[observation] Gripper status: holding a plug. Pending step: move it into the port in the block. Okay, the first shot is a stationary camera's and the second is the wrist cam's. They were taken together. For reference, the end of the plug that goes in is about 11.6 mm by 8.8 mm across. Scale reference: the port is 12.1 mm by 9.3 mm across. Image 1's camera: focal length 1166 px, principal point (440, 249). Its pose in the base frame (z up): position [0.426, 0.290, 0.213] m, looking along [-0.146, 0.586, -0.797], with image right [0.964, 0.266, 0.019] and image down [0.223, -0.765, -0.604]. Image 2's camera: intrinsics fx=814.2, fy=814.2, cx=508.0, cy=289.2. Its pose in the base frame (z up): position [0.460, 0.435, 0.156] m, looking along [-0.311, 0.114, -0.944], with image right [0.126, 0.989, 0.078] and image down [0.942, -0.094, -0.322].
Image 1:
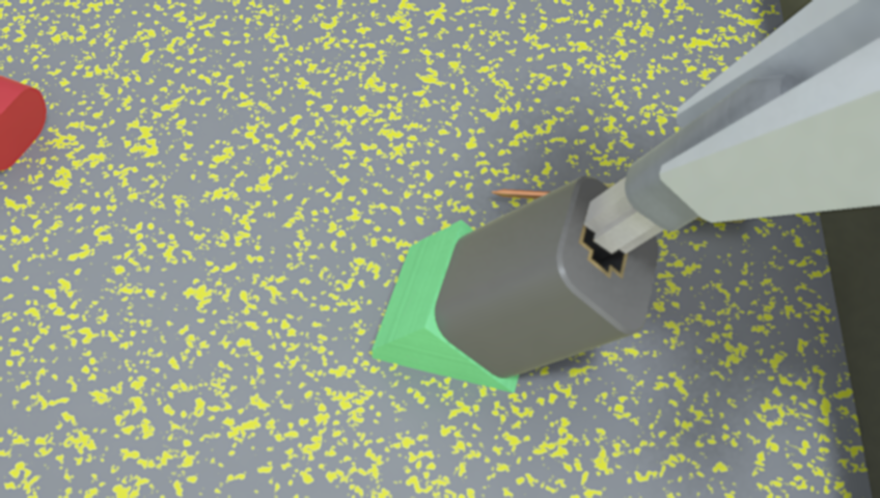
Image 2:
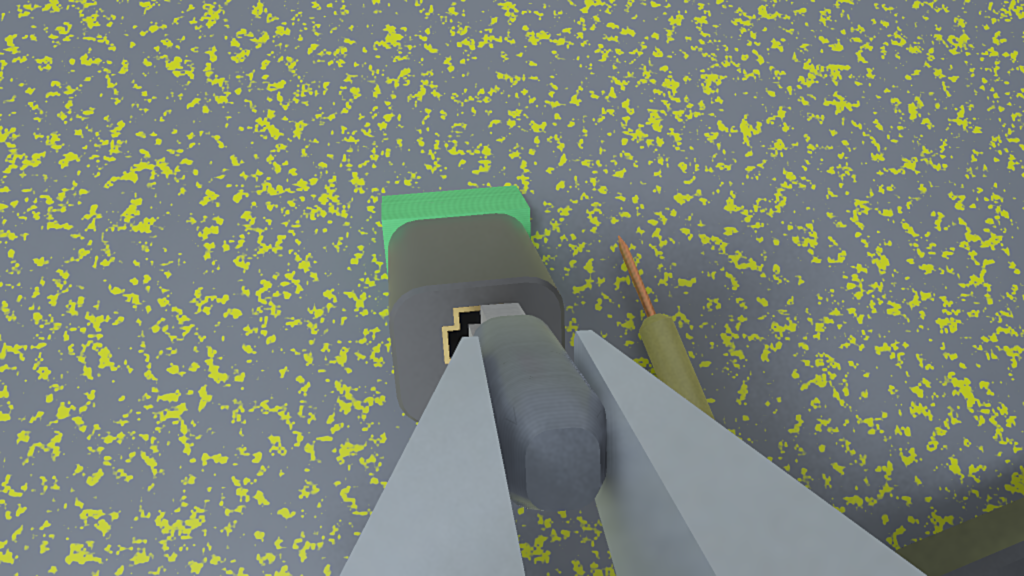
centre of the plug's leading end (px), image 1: (607, 228)
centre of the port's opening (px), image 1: (604, 245)
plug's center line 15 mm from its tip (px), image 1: (653, 197)
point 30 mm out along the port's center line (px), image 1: (718, 196)
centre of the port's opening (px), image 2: (480, 341)
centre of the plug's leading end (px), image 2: (500, 335)
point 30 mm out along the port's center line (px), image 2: (503, 430)
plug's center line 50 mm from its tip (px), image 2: (554, 451)
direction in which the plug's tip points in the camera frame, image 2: [-0.14, -0.21, 0.97]
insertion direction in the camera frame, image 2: [-0.14, -0.37, 0.92]
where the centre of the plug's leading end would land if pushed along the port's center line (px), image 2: (499, 333)
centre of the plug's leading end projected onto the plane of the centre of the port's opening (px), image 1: (603, 229)
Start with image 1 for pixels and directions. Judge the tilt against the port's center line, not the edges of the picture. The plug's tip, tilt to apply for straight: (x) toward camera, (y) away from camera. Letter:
x
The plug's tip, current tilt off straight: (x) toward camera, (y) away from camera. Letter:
y
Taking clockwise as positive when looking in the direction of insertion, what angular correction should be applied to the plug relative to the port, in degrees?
-1.8°
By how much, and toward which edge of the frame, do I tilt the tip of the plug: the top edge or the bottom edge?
7.3° toward the top edge
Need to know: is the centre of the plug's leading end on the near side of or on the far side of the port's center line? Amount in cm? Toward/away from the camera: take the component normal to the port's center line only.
far side, 0.19 cm
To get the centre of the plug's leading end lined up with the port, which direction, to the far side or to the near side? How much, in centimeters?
near side, 0.19 cm
